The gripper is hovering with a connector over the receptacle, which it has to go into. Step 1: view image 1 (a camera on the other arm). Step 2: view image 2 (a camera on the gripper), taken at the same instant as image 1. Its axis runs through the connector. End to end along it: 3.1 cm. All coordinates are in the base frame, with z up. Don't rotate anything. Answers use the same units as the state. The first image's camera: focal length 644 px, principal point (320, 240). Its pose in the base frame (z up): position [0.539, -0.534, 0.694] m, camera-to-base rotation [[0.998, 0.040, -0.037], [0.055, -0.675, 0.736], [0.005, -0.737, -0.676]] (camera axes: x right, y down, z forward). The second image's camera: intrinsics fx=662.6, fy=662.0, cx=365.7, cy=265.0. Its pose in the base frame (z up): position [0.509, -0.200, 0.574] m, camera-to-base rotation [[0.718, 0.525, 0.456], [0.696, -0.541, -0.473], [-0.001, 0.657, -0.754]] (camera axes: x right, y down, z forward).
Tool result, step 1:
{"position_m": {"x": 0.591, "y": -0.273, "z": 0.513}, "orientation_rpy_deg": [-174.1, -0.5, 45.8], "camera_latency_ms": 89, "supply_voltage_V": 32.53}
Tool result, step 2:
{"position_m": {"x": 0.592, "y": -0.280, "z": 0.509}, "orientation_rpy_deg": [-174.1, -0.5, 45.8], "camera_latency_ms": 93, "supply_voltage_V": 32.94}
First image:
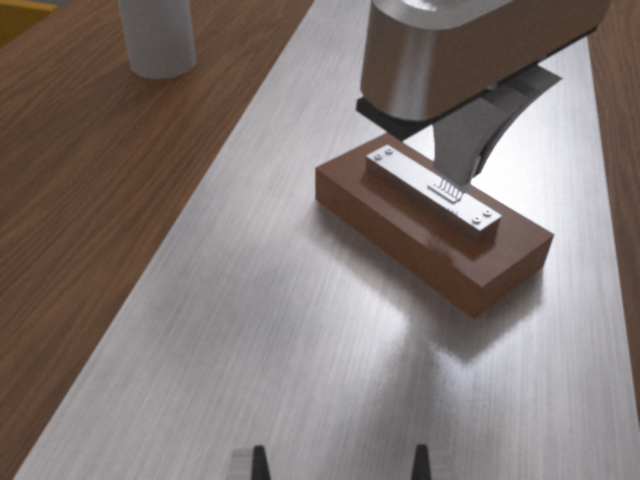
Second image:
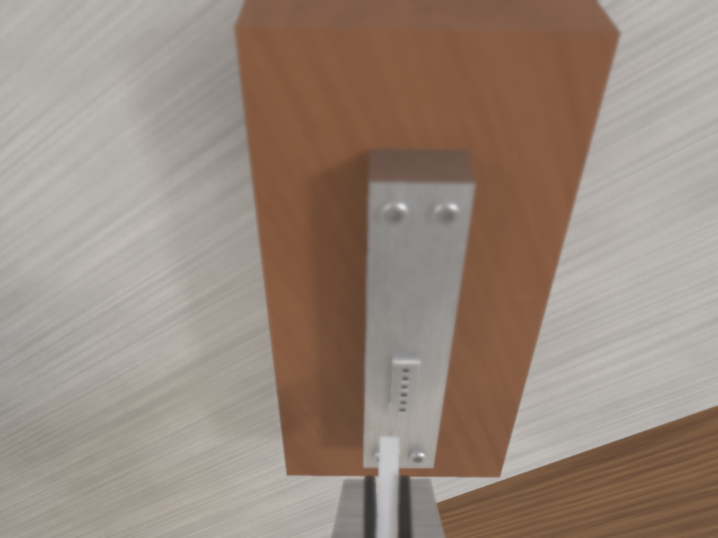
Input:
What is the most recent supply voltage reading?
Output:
32.94 V
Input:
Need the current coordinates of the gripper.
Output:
{"x": 0.592, "y": -0.280, "z": 0.509}
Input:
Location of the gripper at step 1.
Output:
{"x": 0.591, "y": -0.273, "z": 0.513}
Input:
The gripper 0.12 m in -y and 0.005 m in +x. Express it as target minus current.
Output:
{"x": 0.005, "y": -0.120, "z": 0.000}
